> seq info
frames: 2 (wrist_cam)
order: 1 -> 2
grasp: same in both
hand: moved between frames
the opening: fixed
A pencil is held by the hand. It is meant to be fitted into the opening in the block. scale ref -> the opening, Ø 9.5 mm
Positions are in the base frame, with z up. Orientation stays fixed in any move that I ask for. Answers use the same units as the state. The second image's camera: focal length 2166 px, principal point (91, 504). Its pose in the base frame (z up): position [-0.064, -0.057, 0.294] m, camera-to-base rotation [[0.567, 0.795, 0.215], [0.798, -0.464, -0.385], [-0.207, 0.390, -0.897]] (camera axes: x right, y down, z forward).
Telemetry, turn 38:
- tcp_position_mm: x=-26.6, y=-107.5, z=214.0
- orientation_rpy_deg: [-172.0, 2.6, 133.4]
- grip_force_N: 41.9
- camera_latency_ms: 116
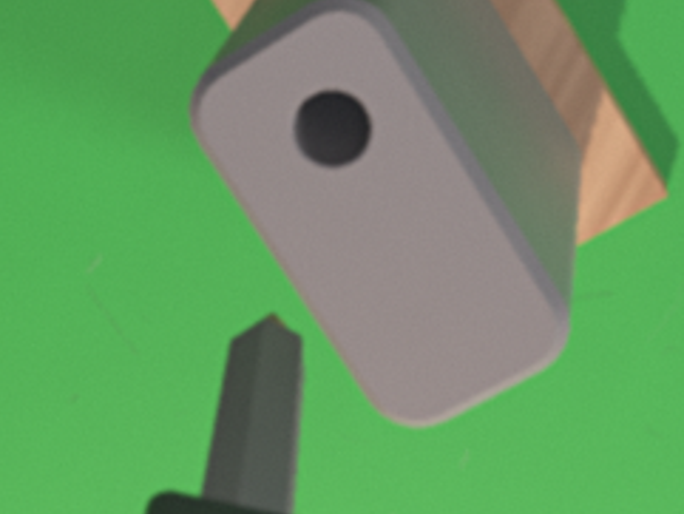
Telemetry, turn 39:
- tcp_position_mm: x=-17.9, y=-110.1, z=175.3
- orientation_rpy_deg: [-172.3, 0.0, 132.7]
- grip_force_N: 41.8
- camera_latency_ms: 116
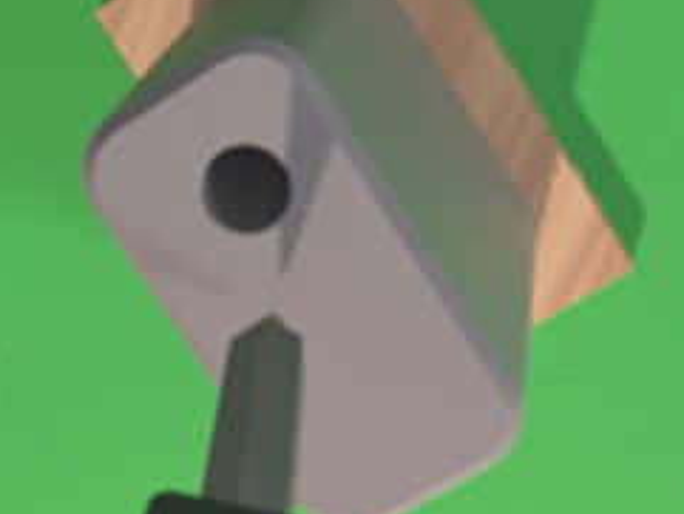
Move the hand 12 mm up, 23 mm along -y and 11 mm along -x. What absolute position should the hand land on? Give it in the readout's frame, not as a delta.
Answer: x=-28.9, y=-133.1, z=187.3

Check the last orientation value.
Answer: [-172.3, 0.0, 132.7]

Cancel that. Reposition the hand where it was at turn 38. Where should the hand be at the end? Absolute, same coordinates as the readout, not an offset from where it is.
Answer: x=-26.6, y=-107.5, z=214.0
